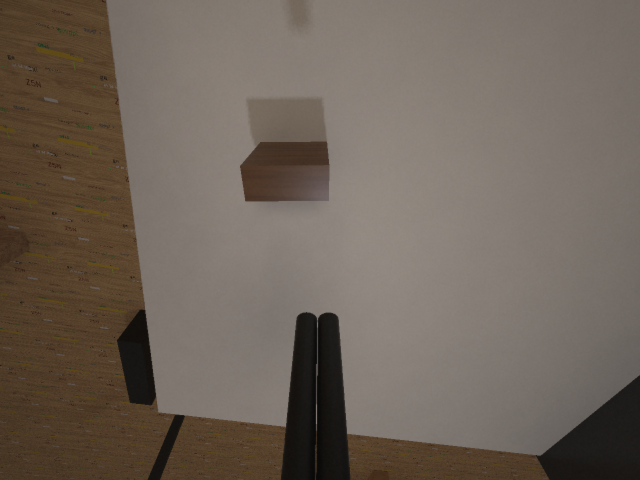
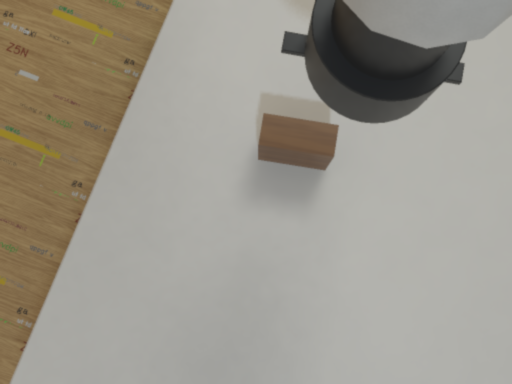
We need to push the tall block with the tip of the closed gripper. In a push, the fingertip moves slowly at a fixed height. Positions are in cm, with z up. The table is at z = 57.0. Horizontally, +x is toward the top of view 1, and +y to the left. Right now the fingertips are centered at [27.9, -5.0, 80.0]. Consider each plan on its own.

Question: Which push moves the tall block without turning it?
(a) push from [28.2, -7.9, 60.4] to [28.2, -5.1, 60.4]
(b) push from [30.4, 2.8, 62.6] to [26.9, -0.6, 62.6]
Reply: (a)

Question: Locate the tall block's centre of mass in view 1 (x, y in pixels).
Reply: [290, 168]

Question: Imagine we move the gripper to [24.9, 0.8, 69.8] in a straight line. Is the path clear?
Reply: Yes
